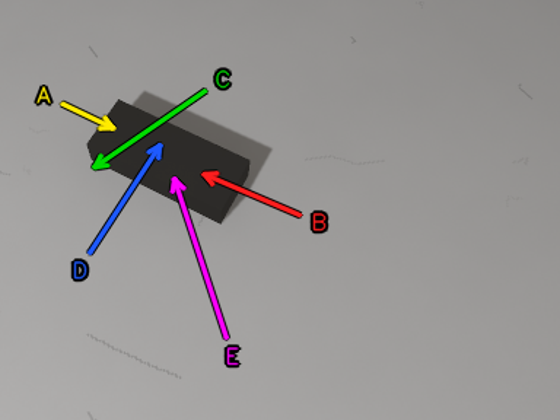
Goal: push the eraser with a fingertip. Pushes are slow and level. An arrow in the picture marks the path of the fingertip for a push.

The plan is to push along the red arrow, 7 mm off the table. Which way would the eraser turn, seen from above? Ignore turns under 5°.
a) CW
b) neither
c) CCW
b
